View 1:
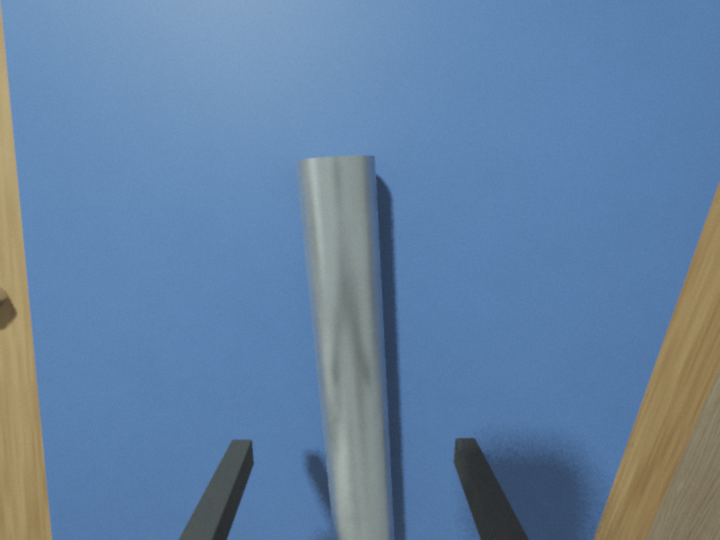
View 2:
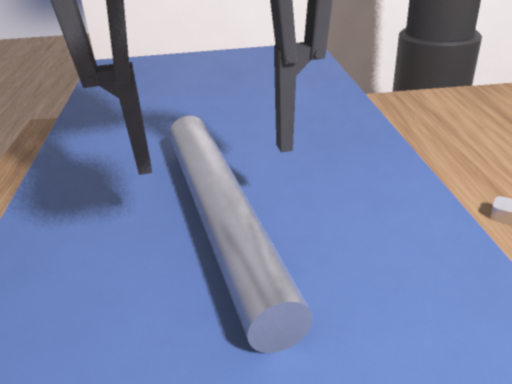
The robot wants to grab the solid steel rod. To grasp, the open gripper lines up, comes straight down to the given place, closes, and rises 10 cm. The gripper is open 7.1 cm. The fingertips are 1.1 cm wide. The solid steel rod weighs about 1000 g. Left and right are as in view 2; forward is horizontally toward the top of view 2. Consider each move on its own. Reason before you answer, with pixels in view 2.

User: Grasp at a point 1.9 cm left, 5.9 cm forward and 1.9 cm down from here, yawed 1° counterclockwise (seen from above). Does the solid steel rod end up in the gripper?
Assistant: Open fingertips: (143, 151) and (247, 134)
Their height above the table: 2.4 cm
Way in: clear.
The fingers overlap it by 0.4 cm from their tips.
They meet a corner or a slope.
That's too steep for friction to hold.
Answer: No

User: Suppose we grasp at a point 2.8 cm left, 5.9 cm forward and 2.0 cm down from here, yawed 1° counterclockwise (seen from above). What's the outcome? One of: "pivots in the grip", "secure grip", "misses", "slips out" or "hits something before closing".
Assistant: Open fingertips: (131, 153) and (234, 136)
Their height above the table: 2.4 cm
Way in: clear.
The fingers overlap it by 0.5 cm from their tips.
They meet a corner or a slope.
That's too steep for friction to hold.
Answer: slips out
